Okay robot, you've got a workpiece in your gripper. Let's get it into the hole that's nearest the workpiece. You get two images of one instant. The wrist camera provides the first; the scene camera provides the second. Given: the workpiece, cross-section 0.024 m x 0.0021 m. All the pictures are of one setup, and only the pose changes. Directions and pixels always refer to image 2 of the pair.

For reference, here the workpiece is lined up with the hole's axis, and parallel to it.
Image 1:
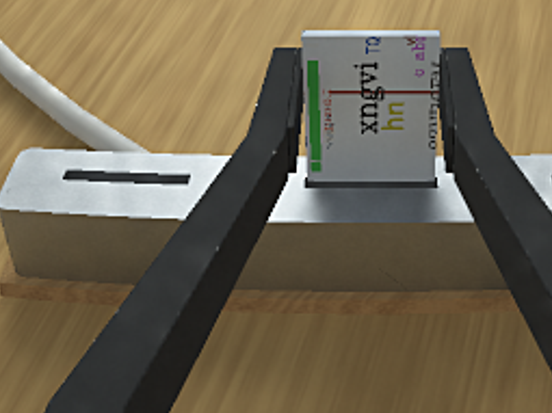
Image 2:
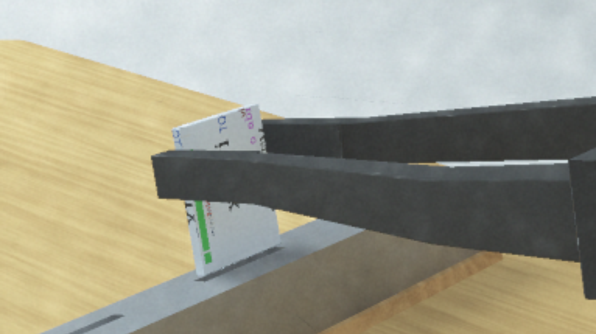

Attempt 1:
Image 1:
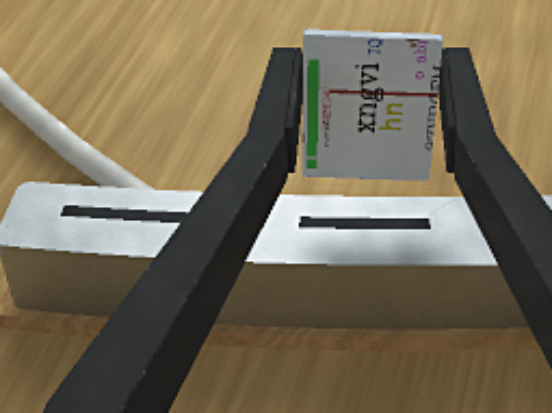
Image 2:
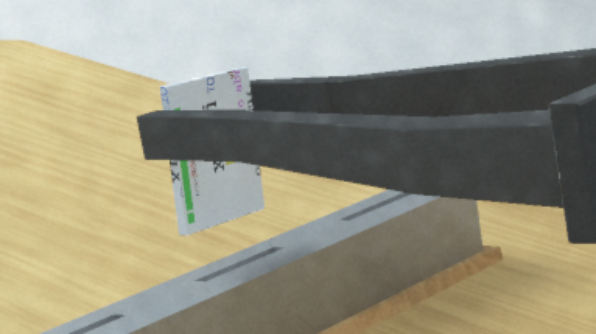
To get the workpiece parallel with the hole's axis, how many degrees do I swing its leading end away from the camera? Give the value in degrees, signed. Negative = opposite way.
0

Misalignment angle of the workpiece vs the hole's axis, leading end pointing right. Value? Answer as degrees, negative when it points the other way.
-2

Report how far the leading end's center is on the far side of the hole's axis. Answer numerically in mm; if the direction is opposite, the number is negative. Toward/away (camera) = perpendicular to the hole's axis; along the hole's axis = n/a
2.1

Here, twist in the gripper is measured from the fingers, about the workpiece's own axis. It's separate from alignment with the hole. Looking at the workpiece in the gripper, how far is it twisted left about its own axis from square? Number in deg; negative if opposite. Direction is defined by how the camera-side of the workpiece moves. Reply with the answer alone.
0
